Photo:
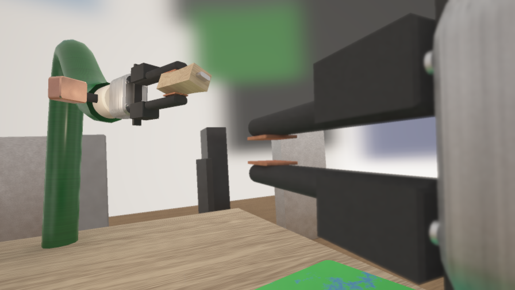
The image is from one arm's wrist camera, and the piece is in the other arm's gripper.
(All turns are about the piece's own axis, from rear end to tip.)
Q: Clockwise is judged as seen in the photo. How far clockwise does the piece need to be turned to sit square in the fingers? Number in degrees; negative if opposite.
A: -18

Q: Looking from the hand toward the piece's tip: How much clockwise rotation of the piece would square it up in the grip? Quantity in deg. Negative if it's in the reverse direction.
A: 18
